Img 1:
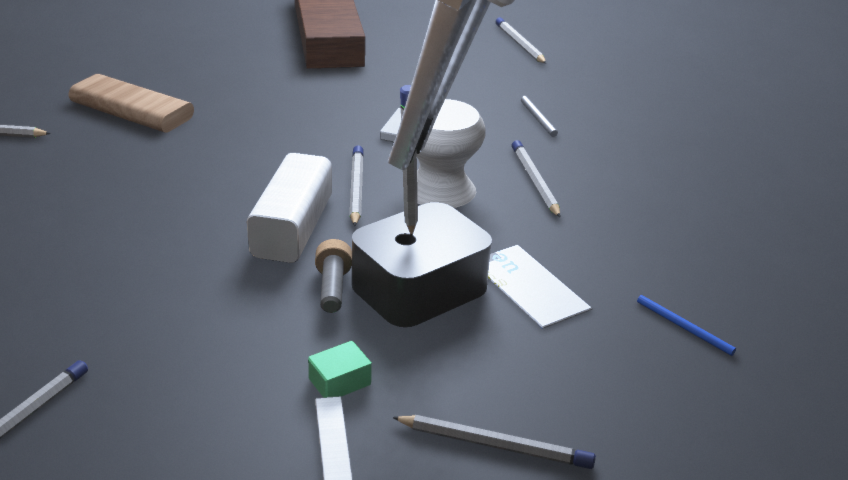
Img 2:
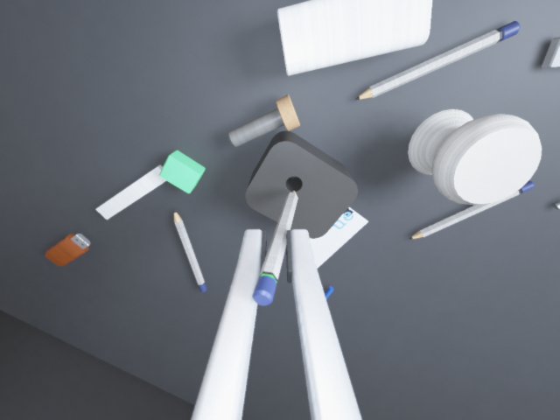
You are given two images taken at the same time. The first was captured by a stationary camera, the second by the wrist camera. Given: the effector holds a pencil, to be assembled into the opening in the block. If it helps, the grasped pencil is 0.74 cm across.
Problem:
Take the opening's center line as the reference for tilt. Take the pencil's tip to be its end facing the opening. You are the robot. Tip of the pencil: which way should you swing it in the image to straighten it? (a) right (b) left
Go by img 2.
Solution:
b
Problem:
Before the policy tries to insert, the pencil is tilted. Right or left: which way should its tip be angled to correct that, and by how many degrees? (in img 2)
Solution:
Left, 8 degrees
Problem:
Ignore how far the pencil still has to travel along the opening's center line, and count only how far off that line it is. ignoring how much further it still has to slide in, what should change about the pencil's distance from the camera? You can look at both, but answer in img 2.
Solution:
make it closer
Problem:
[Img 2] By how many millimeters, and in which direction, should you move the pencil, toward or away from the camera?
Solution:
3 mm toward the camera
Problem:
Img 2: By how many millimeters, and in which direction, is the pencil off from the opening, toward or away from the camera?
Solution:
3 mm away from the camera
